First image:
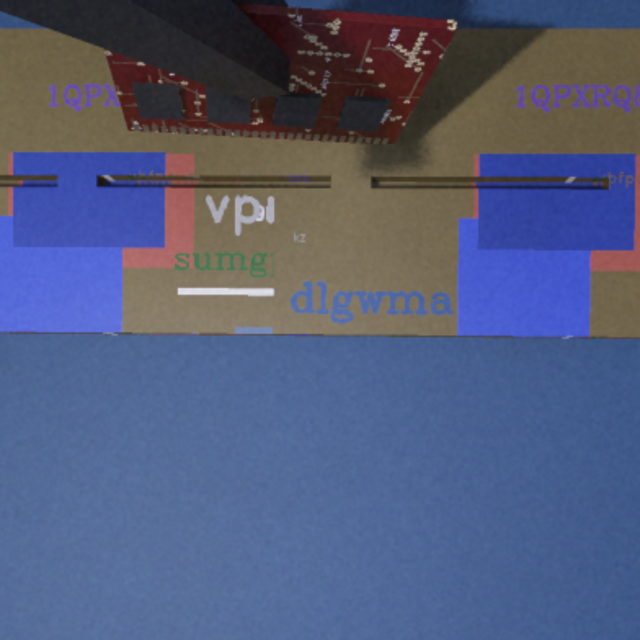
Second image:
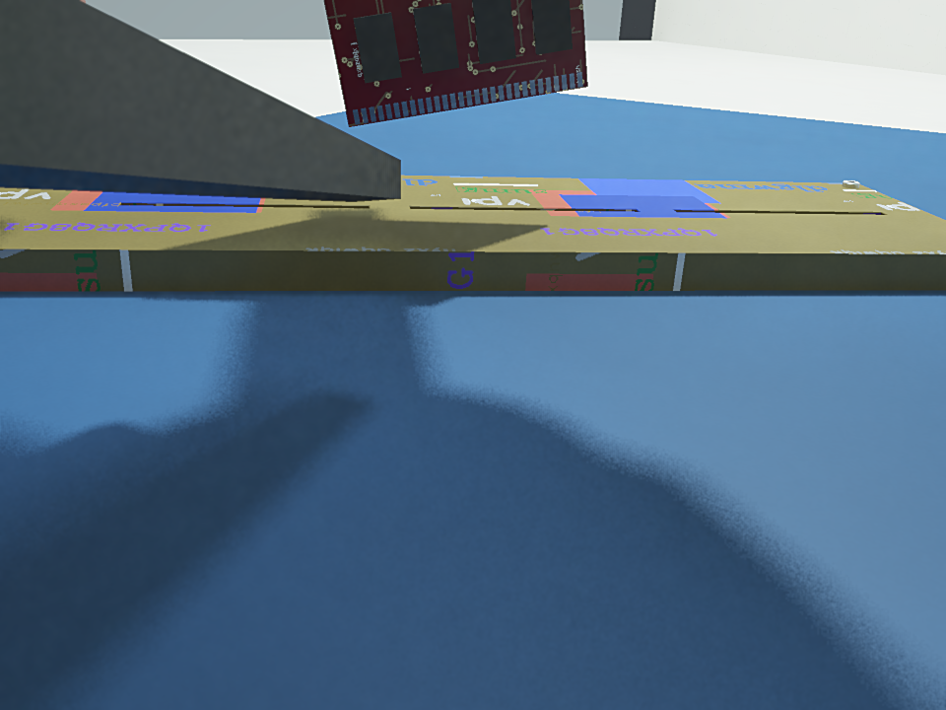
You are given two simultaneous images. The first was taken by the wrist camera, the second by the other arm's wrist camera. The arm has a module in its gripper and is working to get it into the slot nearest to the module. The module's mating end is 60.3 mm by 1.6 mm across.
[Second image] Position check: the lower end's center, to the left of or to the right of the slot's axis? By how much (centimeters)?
left, 1.61 cm

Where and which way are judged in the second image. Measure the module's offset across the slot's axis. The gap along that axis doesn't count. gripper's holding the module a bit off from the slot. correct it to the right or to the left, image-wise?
to the right

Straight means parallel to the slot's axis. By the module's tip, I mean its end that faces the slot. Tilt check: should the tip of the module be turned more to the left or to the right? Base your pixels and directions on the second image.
left

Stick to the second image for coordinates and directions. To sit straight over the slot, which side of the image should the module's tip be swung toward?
Left

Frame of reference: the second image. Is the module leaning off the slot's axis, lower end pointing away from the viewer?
yes

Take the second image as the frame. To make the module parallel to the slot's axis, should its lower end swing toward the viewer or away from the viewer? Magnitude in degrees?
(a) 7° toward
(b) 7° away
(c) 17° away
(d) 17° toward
a

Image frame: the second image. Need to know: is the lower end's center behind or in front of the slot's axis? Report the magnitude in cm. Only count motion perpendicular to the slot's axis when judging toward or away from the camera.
in front, 0.70 cm
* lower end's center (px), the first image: (264, 135)
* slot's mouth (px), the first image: (213, 181)
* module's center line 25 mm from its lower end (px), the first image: (270, 85)
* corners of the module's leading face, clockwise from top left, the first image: (132, 124), (388, 138), (389, 145), (132, 131)
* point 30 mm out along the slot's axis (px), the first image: (186, 148)
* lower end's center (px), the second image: (469, 106)
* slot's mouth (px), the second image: (526, 208)
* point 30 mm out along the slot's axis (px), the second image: (534, 92)
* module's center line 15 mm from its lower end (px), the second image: (461, 43)
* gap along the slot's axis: 2.66 cm
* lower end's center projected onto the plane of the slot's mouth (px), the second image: (464, 211)
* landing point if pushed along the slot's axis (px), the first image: (278, 166)
